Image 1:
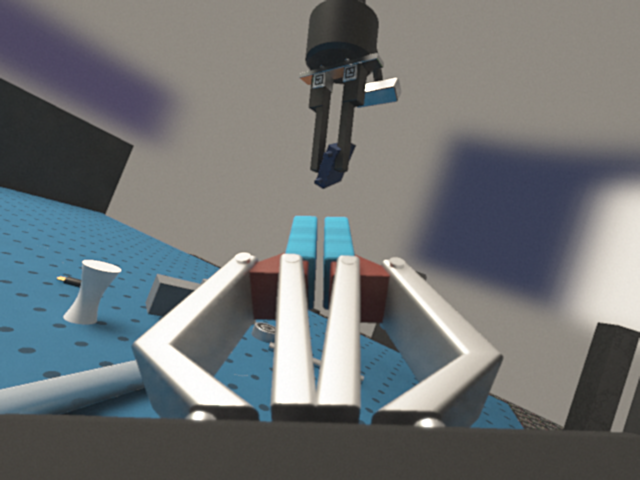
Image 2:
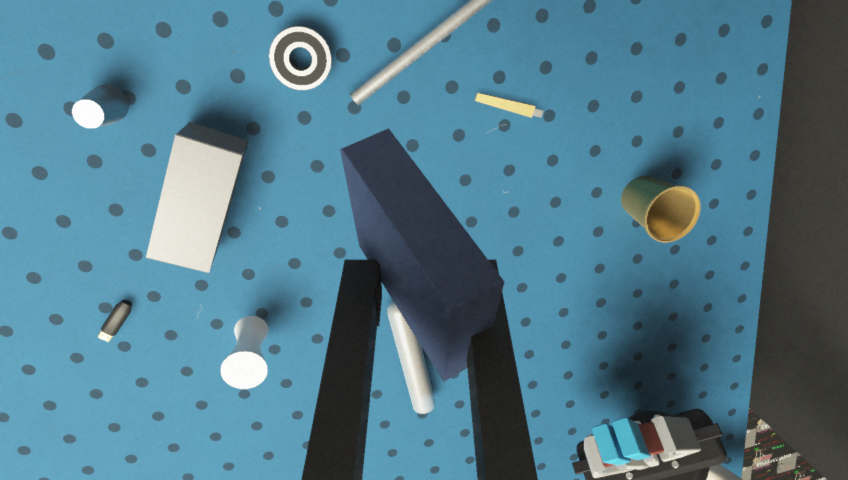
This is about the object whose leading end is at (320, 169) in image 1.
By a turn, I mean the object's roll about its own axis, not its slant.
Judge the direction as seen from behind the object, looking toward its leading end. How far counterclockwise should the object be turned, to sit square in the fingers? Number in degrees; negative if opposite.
-31

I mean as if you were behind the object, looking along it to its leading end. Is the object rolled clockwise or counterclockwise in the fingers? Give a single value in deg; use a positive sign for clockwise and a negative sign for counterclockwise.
-31

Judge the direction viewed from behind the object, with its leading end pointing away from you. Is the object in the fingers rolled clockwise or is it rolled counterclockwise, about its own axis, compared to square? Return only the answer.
Counterclockwise
